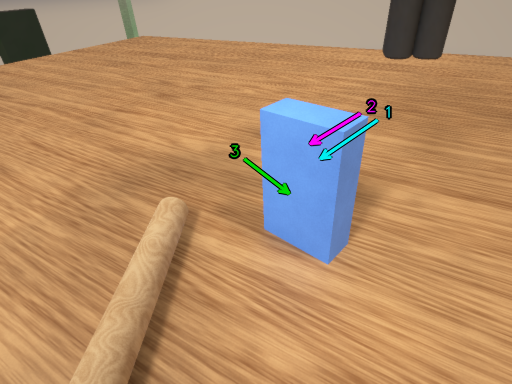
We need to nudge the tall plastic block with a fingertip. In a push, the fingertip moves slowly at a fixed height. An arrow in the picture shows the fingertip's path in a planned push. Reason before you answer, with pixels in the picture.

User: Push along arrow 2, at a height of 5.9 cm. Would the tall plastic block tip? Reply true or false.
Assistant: Center of mass: [307, 182]
Path: [359, 114] to [310, 143]
The push is 5.9 cm up, and the edge of the base is 1.0 cm past the center of mass.
Tipping takes table friction over about 0.2, and most tables have more.
Answer: true
